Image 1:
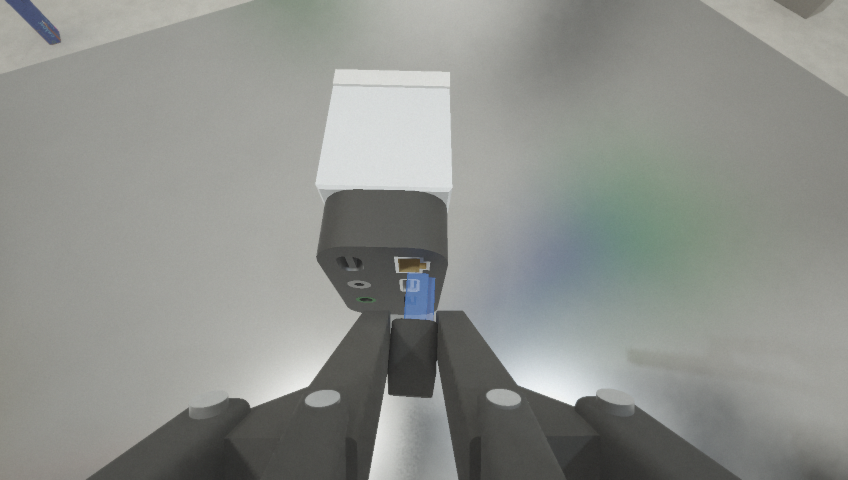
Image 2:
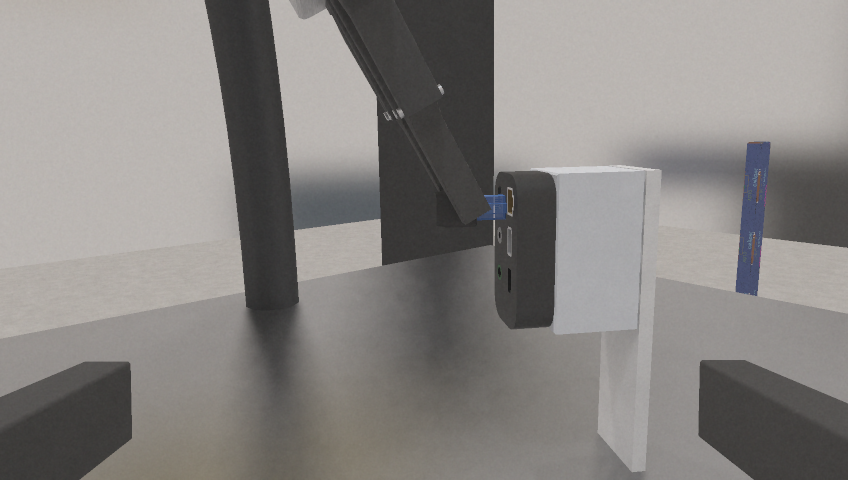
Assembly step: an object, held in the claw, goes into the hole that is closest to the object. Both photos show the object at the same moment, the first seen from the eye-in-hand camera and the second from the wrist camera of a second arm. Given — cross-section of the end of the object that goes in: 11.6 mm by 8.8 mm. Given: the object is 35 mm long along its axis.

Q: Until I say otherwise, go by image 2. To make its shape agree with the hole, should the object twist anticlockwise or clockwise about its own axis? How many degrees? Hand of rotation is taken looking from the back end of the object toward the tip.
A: 0°
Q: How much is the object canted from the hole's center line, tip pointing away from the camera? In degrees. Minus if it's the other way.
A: -2
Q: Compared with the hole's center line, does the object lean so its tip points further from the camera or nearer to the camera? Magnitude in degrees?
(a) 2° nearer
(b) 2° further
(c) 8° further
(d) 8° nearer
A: a
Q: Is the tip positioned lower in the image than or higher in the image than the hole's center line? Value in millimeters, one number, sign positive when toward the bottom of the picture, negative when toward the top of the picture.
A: 3
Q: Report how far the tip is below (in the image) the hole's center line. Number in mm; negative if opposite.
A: 3
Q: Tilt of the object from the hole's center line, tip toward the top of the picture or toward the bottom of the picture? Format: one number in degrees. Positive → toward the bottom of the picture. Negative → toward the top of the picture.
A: 0
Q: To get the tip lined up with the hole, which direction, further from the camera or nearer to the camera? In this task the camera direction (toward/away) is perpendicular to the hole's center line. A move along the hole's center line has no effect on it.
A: further
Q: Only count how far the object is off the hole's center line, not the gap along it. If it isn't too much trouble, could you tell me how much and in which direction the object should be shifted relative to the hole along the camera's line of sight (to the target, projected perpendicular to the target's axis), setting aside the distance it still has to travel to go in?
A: 3 mm away from the camera
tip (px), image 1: (417, 278)
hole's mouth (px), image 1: (409, 265)
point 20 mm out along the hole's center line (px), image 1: (406, 328)
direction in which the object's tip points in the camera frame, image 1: [0.06, -0.90, 0.44]
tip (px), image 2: (504, 206)
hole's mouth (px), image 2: (509, 201)
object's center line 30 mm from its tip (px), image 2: (444, 208)
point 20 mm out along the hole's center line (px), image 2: (471, 202)
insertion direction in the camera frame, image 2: [0.99, -0.04, 0.14]
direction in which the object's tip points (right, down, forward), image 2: [0.99, -0.04, 0.10]
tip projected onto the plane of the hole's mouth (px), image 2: (511, 206)
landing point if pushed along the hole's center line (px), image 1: (418, 268)
